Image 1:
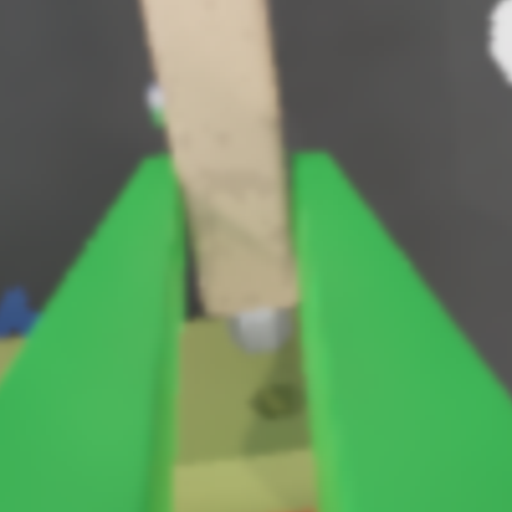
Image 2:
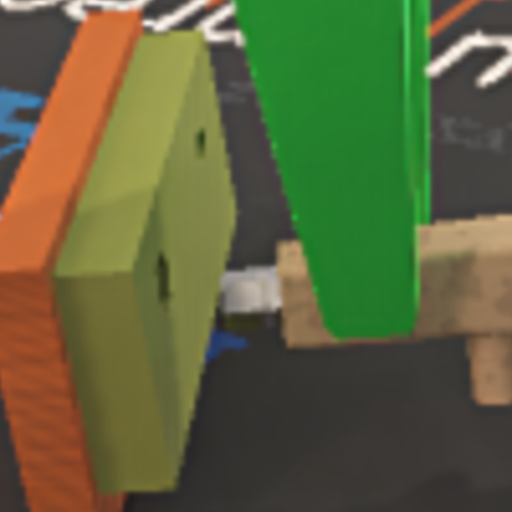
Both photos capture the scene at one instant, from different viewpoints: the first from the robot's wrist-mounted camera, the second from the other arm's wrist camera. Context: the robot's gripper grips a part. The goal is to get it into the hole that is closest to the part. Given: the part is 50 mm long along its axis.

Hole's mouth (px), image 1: [279, 400]
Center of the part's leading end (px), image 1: [261, 338]
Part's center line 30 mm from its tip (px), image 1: [214, 51]
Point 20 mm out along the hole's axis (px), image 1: [271, 221]
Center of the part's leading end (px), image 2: [224, 302]
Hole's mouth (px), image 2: [163, 282]
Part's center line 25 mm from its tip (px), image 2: [479, 276]
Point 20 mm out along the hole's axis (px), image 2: [367, 266]
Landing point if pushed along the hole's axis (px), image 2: [170, 306]
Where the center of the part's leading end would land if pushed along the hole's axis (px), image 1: [263, 383]

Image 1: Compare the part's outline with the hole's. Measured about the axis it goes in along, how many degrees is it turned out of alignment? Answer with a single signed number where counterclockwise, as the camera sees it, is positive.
-8 degrees

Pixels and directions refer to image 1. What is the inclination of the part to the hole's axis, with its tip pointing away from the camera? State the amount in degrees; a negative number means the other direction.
-1

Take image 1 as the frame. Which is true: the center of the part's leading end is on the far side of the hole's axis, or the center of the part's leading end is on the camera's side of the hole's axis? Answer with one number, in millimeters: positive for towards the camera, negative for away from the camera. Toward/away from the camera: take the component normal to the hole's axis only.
-3

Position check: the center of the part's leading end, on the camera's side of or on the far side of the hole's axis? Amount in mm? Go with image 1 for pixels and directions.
Far side, 3 mm

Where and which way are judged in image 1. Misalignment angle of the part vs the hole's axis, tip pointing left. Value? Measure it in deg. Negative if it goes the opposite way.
-5

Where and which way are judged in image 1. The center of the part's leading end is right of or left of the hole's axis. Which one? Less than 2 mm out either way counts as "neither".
neither
